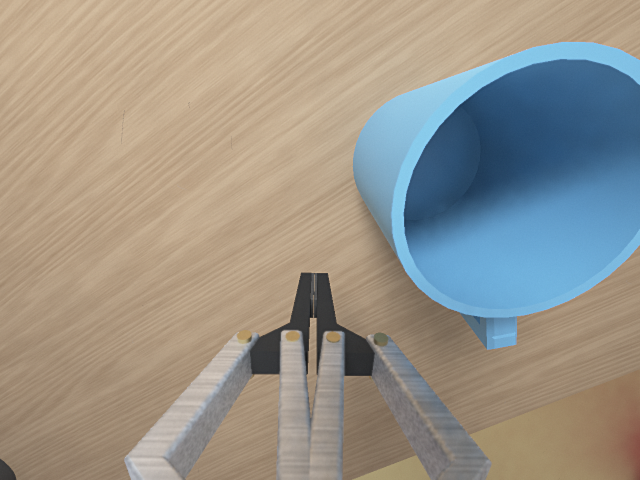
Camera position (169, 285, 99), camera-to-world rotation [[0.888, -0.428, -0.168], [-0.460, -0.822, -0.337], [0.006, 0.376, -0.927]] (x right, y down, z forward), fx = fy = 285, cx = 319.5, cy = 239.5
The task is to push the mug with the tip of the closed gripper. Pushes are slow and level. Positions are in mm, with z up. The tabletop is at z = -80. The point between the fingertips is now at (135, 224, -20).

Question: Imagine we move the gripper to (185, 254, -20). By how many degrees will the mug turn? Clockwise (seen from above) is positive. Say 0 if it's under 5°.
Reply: 28
